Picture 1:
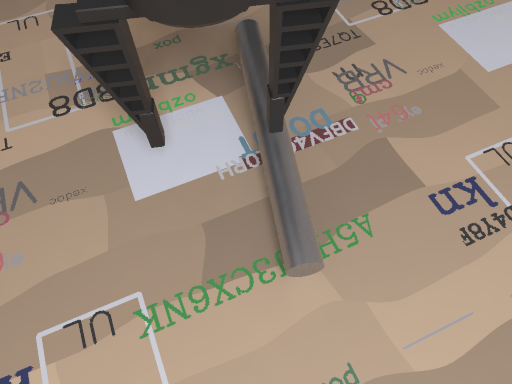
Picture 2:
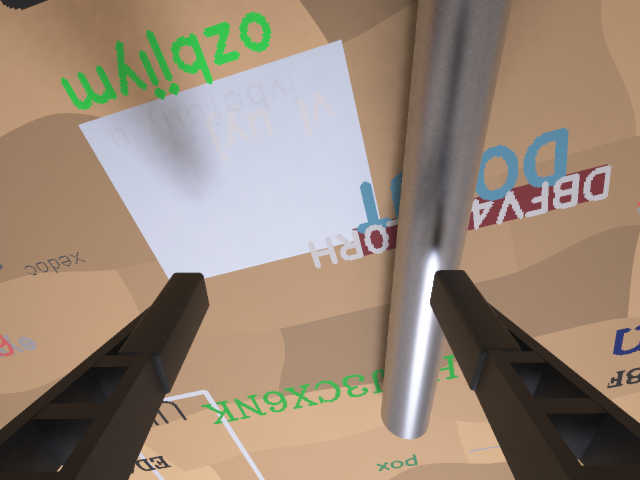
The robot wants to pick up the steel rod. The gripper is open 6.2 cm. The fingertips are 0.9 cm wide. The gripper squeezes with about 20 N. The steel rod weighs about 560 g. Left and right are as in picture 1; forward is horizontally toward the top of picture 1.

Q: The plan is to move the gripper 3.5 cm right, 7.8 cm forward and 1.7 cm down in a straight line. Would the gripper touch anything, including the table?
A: No
